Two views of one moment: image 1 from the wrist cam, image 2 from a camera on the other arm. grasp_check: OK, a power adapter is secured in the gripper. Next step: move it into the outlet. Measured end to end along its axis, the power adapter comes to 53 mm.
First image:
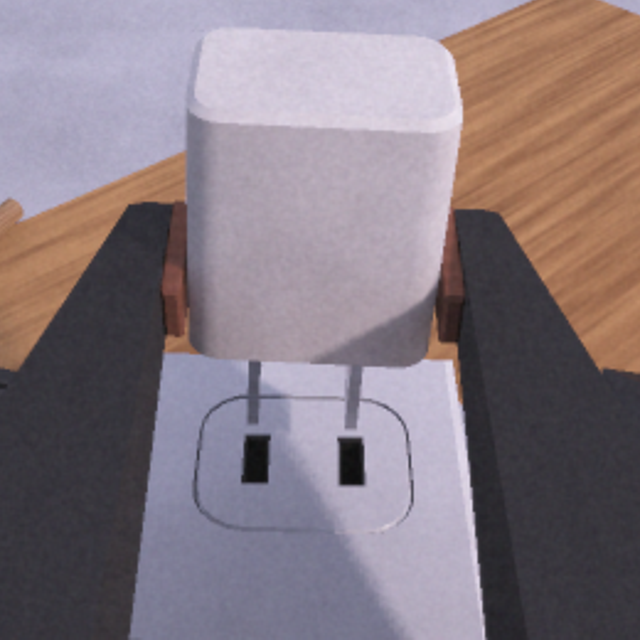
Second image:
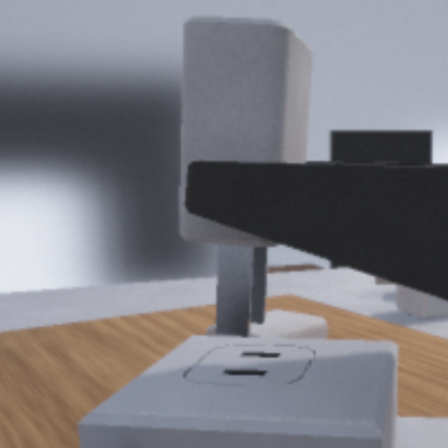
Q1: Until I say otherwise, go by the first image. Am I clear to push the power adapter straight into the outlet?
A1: Not yet. Swing the power adapter's tail end 4° further from the camera, pivoting on its tip. Shift the power adapter 2.0 mm nearer to the camera. Then guide it straight in.
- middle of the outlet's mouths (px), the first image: (303, 459)
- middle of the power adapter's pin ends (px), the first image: (301, 409)
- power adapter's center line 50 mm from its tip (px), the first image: (322, 97)
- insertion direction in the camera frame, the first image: [-0.01, 0.89, 0.46]
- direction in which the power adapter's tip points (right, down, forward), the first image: [-0.04, 0.85, 0.53]
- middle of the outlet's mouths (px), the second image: (252, 363)
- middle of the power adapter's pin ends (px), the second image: (241, 328)
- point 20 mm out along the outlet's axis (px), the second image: (249, 262)
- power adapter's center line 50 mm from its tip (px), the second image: (252, 55)
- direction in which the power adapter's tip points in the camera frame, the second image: [-0.07, 0.96, 0.26]
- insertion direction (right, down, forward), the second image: [0.01, 0.96, 0.28]
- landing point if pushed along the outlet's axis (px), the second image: (242, 363)
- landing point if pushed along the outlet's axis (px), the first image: (301, 447)

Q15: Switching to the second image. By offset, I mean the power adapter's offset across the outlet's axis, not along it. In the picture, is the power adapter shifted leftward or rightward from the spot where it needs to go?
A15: It's shifted leftward.

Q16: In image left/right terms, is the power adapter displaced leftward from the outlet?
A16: Yes
